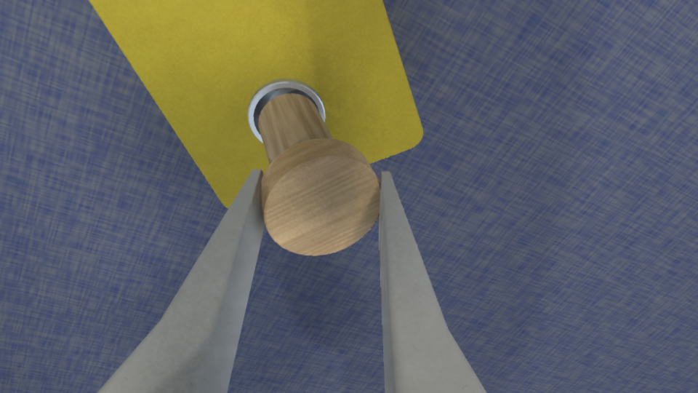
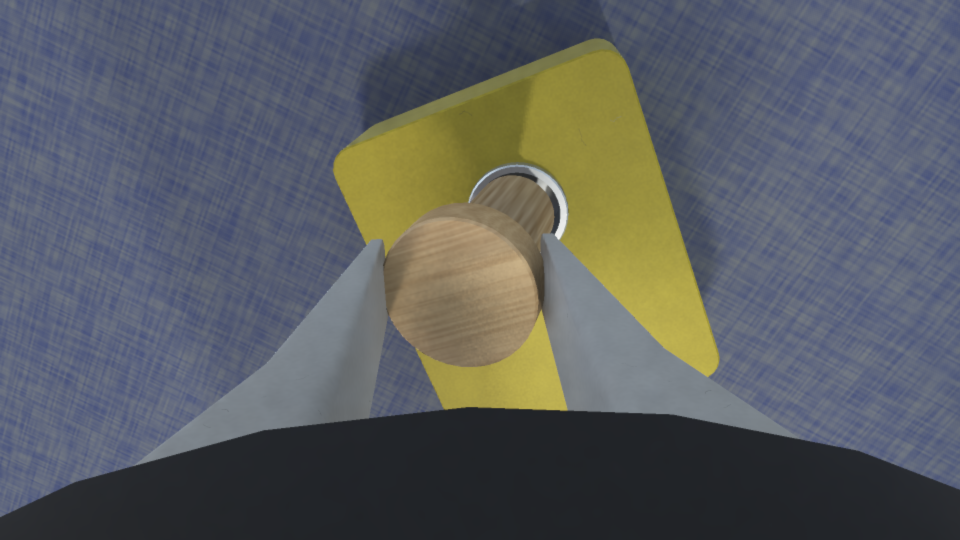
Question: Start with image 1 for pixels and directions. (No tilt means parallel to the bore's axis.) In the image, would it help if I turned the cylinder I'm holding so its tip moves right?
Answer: Yes
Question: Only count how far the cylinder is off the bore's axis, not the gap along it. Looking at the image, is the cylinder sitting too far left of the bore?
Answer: No
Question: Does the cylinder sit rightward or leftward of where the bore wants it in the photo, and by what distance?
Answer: Rightward, 0.7 mm
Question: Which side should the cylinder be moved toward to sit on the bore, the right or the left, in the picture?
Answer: left
